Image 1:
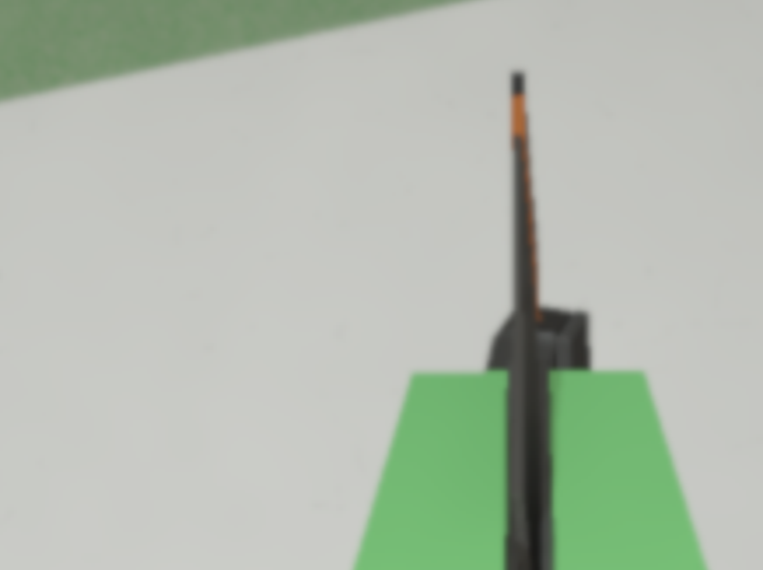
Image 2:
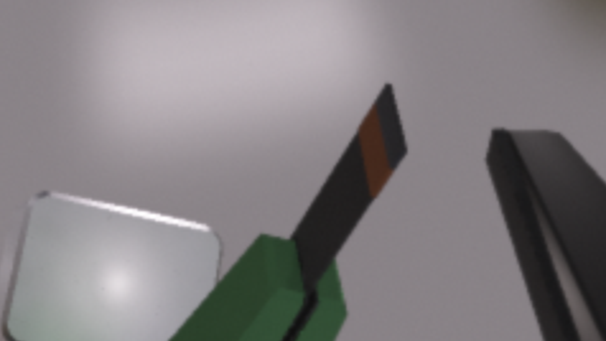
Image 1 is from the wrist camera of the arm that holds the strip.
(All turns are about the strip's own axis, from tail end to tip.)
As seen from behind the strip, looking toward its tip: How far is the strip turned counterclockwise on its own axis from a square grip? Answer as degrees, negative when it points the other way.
3.9
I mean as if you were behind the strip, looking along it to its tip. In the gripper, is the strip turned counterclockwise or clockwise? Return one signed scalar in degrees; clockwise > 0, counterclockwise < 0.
-3.9
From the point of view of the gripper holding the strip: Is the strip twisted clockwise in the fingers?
No
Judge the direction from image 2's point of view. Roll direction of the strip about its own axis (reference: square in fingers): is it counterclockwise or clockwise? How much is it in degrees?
Clockwise, 3.9 degrees
